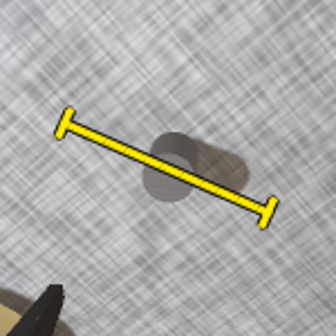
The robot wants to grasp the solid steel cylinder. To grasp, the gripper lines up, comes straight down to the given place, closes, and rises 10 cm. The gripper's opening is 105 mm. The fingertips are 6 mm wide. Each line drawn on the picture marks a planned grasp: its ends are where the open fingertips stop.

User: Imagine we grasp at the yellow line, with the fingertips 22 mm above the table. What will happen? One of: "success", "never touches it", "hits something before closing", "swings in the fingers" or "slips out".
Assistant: success
